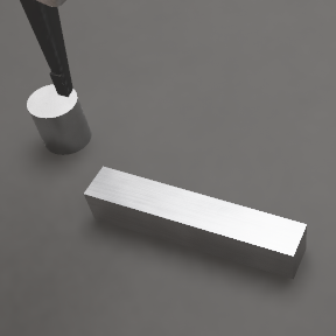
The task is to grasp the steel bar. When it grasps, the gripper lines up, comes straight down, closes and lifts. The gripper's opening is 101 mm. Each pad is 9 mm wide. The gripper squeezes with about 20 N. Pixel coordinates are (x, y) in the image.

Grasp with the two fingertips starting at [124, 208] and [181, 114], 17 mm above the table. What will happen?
A finger hits the steel bar on the way in.
